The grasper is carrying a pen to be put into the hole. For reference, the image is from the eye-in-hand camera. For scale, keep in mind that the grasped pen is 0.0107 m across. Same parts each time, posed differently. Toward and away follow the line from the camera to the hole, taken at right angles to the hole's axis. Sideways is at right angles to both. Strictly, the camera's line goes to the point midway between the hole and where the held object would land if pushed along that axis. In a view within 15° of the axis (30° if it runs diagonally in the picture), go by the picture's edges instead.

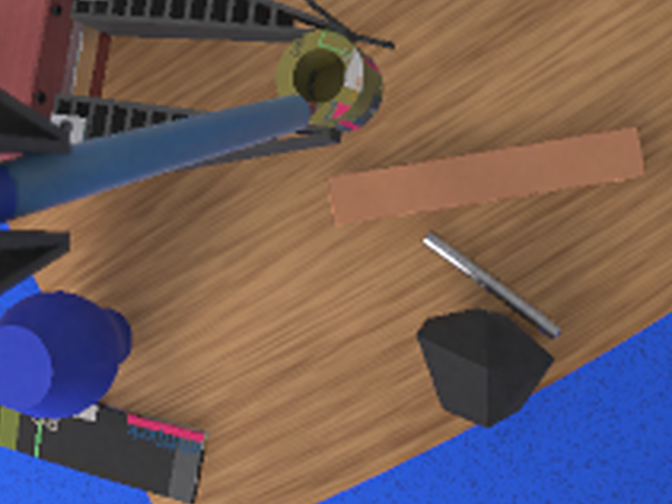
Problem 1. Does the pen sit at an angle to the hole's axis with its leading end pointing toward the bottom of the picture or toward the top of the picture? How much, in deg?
up, 16°

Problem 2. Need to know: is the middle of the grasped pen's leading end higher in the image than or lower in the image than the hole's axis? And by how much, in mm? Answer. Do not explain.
lower, 8.4 mm

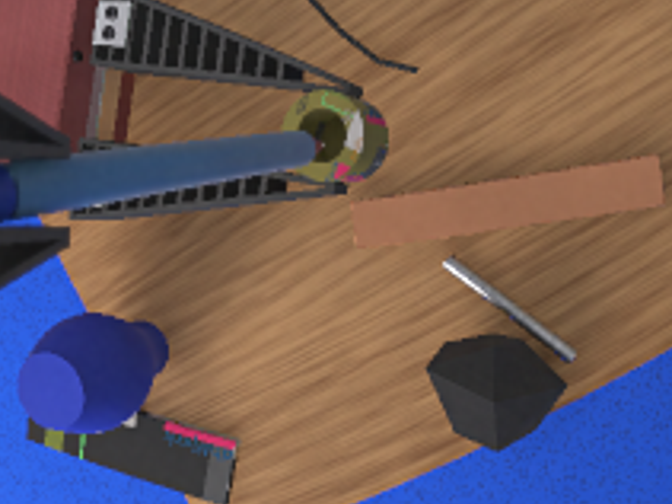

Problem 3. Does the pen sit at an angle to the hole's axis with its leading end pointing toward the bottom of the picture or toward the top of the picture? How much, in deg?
up, 7°

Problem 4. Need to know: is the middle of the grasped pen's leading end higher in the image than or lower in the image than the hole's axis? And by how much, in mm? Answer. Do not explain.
lower, 2.9 mm

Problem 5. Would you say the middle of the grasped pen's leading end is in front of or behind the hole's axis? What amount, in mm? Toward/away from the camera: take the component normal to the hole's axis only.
in front, 4.2 mm
